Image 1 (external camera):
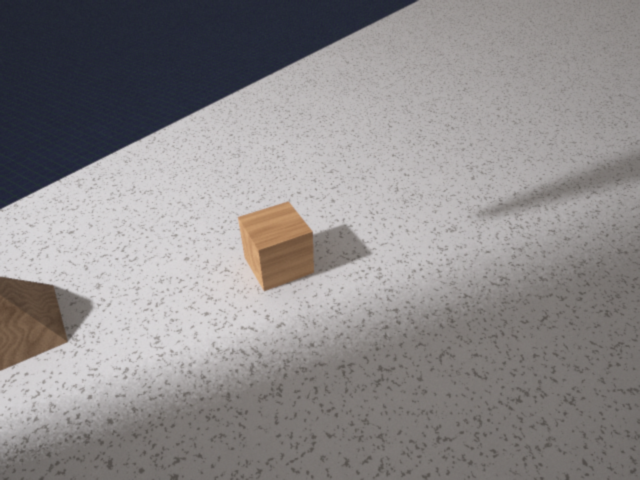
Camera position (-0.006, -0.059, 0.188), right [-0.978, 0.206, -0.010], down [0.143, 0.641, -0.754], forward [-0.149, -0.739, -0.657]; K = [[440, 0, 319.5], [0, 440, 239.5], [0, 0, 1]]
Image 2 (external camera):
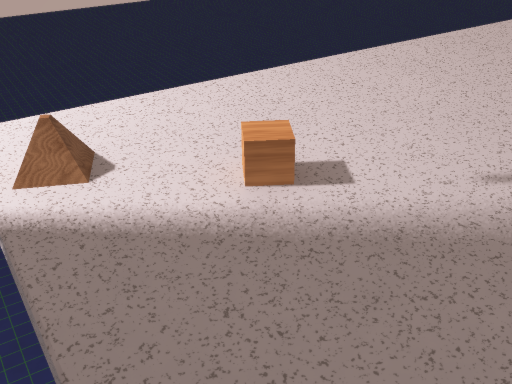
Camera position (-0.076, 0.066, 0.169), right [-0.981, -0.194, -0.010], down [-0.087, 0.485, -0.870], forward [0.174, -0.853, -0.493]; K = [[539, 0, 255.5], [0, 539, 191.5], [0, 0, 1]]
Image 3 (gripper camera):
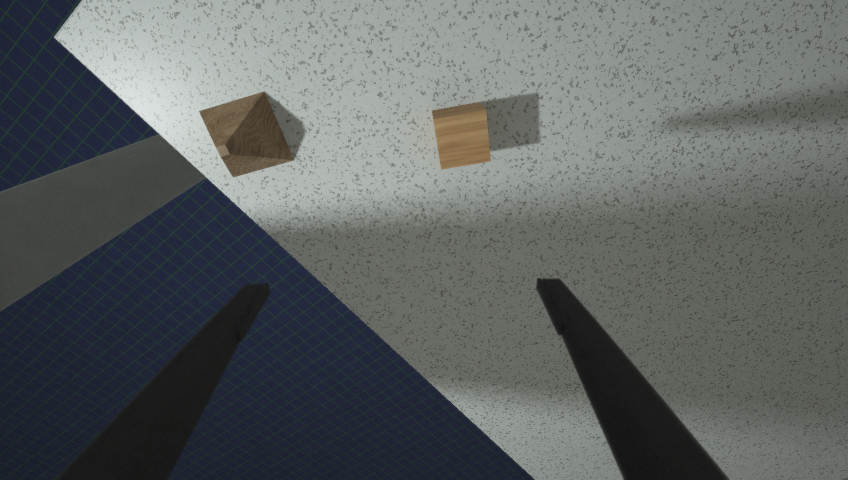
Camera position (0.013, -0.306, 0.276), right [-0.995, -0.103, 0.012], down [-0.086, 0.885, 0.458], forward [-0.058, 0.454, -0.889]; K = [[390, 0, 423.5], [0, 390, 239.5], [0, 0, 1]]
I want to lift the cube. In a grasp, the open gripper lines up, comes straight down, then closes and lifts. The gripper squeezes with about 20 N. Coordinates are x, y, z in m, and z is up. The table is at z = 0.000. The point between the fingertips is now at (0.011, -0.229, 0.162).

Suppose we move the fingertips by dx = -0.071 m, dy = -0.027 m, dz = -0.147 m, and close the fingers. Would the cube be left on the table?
Yes

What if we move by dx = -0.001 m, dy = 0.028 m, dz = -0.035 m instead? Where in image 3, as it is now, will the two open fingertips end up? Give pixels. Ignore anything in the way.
(302, 295) and (504, 291)

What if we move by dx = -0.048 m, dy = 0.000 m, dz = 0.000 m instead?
(406, 298) and (667, 293)
